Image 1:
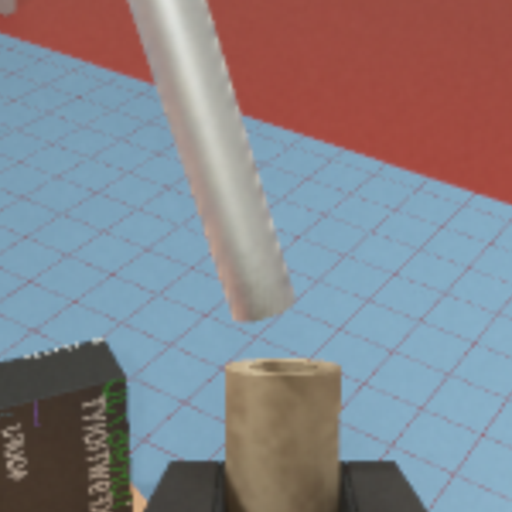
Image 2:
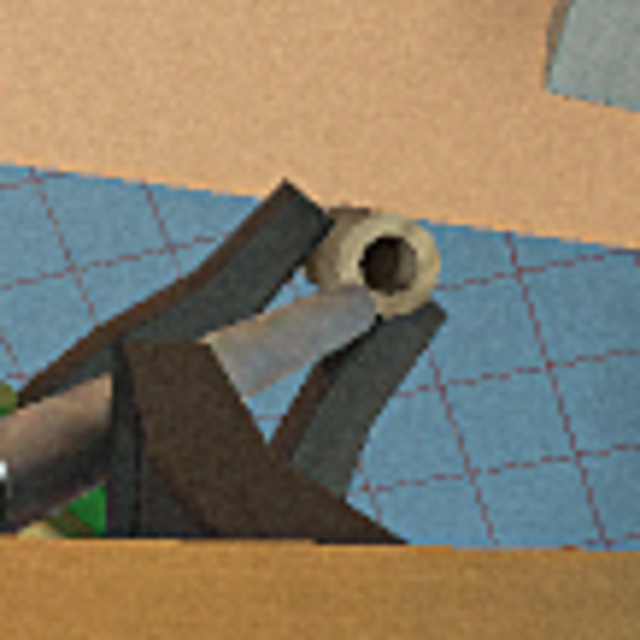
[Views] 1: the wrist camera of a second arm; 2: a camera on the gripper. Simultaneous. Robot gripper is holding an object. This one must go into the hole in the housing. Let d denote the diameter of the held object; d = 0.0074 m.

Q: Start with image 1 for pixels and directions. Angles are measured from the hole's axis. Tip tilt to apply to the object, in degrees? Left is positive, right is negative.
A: +17°
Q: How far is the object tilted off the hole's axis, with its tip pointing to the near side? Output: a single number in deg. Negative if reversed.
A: -14
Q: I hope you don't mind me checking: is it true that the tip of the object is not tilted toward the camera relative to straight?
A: Yes
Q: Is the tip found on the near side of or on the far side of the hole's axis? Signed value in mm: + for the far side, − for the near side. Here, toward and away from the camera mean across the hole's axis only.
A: -9
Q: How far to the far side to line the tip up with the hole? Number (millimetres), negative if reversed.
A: +9
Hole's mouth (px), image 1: (283, 366)
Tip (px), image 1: (264, 308)
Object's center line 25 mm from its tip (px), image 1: (194, 87)
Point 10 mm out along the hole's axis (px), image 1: (283, 284)
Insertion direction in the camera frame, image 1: [0.00, 0.98, 0.17]
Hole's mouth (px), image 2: (389, 264)
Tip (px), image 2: (348, 308)
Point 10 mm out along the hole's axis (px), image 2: (405, 270)
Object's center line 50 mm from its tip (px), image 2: (265, 349)
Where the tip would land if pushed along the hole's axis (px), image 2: (336, 303)
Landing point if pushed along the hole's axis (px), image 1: (264, 378)
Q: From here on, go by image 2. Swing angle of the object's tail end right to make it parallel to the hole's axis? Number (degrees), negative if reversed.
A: +22
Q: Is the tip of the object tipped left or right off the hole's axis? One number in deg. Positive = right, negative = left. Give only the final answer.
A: +22
